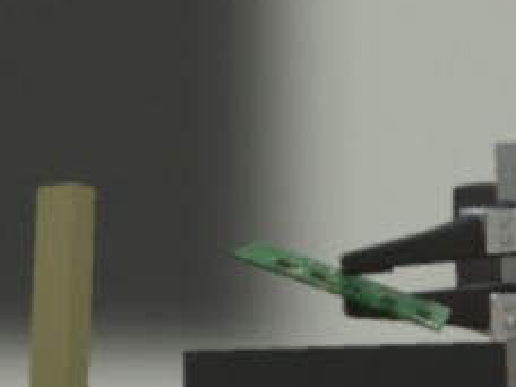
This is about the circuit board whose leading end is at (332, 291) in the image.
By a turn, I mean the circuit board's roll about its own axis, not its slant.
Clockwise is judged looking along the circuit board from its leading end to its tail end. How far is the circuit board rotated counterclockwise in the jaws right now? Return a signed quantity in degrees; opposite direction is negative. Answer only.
-22
